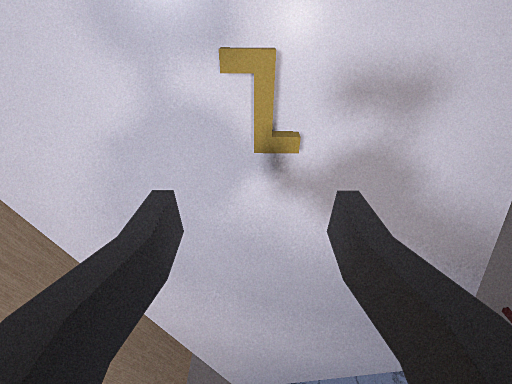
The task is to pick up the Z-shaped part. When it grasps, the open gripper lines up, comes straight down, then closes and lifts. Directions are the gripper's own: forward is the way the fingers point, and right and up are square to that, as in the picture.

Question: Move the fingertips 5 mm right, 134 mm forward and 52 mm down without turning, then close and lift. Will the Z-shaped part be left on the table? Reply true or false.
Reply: true
